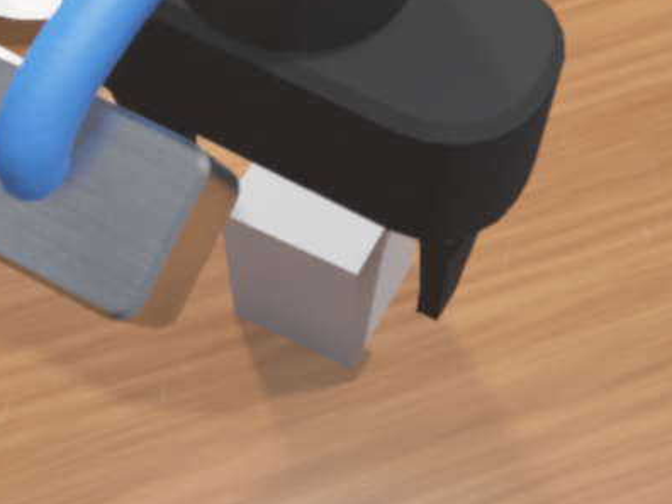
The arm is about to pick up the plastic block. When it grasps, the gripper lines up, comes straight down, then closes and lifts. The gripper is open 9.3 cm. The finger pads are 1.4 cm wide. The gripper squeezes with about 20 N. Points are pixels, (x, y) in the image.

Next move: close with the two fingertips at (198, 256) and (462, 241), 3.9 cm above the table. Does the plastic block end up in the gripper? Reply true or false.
true
